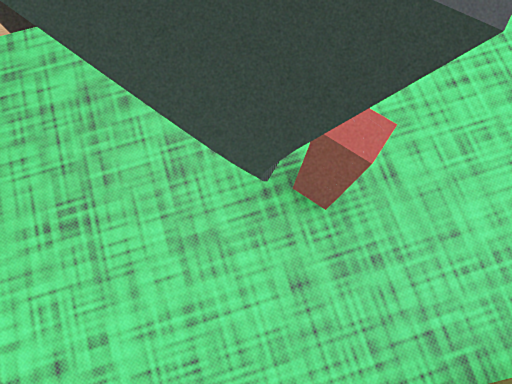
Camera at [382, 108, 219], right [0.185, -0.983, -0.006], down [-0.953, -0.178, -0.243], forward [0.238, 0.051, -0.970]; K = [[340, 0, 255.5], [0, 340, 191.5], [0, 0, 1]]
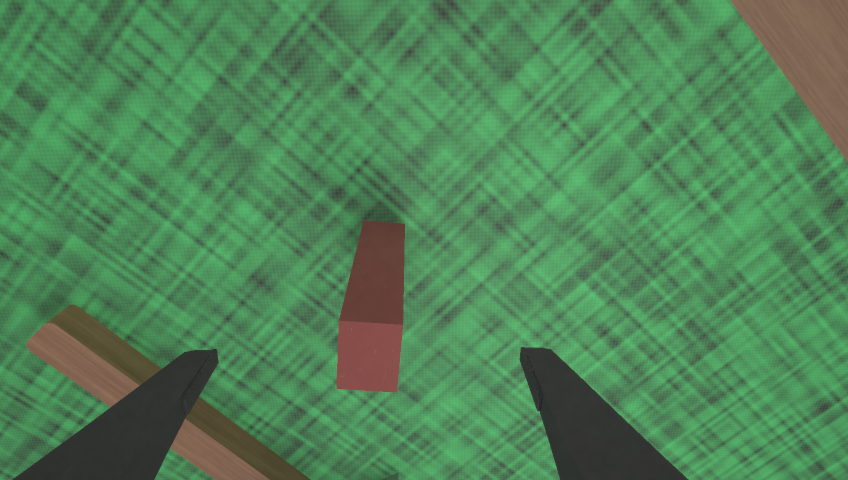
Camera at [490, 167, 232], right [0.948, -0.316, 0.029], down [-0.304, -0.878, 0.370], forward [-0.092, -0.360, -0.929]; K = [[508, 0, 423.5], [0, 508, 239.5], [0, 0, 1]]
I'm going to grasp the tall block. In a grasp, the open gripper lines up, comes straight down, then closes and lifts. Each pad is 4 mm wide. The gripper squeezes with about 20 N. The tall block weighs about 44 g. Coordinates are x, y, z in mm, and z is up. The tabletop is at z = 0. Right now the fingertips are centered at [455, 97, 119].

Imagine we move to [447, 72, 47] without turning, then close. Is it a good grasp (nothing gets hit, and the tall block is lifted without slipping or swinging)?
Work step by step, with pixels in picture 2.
Open fingertips: [287, 307] and [479, 306]
Their height above the table: 47 mm
Way in: clear.
The fingers overlap it by 46 mm from their tips.
Width at the pads: 19 mm
Once gripped, the pads press on it head-on.
Weight: about 44 g
Center of mass: [377, 290], 7 mm horizontally from the middle of where it's gripped
The pads can hold that.
Answer: Yes.

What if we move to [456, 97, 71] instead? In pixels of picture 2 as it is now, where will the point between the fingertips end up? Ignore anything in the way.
[381, 274]
